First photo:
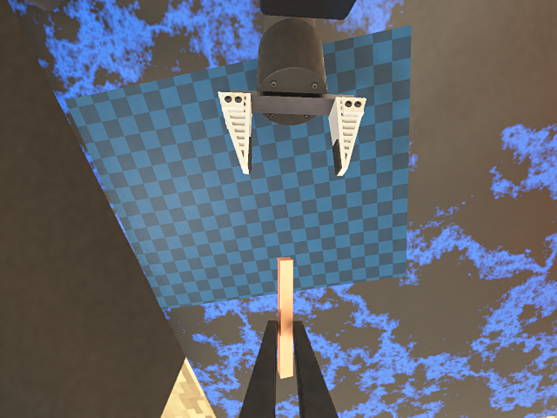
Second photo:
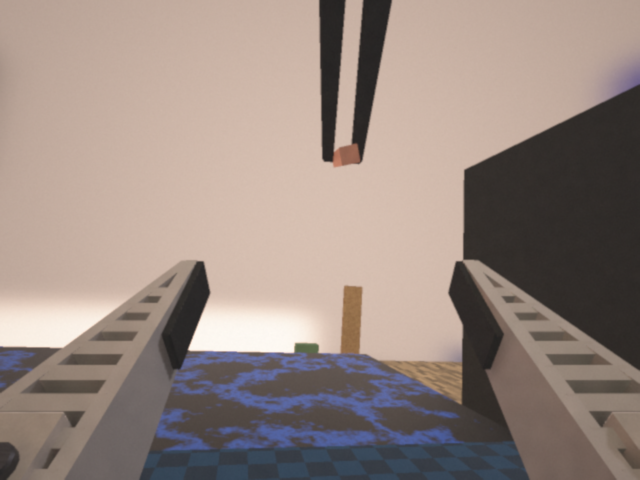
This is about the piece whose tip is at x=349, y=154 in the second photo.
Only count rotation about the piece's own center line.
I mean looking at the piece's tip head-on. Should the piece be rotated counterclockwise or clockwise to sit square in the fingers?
clockwise
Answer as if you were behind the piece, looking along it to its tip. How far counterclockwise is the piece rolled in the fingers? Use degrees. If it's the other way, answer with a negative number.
-16
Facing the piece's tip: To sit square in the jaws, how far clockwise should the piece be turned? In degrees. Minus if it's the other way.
16
